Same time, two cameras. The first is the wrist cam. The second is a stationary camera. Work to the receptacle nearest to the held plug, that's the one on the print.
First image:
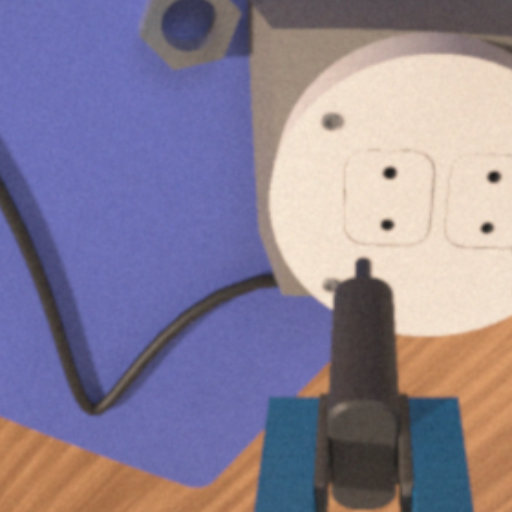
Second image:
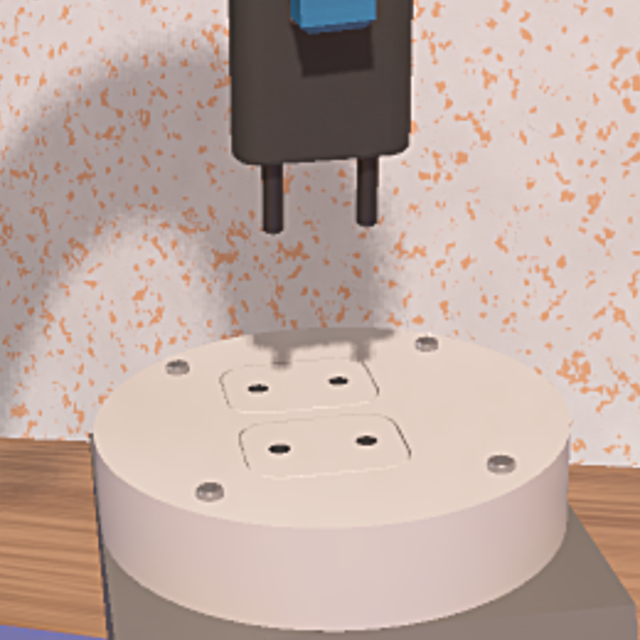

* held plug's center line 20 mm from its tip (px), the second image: (320,131)
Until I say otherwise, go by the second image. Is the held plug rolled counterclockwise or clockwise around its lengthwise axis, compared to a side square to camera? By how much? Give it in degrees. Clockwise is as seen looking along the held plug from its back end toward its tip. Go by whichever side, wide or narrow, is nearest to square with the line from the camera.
11 degrees counterclockwise
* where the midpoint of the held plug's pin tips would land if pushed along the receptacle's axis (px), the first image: (363,196)
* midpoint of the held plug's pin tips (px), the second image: (320,228)
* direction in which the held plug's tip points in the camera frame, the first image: [0.00, -0.65, 0.76]
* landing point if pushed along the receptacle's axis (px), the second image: (326,461)
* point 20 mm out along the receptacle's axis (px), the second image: (320,360)
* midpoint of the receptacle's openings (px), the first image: (388,199)
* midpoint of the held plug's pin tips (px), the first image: (363,292)
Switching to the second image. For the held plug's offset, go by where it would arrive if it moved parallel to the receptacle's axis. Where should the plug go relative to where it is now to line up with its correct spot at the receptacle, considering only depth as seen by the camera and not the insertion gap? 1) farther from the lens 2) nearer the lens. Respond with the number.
1
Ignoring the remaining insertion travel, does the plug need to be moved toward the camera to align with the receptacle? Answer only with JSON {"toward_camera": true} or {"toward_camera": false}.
{"toward_camera": false}
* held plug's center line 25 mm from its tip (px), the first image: (363,358)
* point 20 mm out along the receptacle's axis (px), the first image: (390,231)
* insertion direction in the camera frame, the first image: [0.00, -0.63, 0.77]
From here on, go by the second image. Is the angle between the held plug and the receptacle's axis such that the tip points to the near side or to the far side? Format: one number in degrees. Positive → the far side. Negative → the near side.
0
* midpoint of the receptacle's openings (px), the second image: (323,444)
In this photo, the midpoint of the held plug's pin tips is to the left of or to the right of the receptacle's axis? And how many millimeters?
0.6 mm right
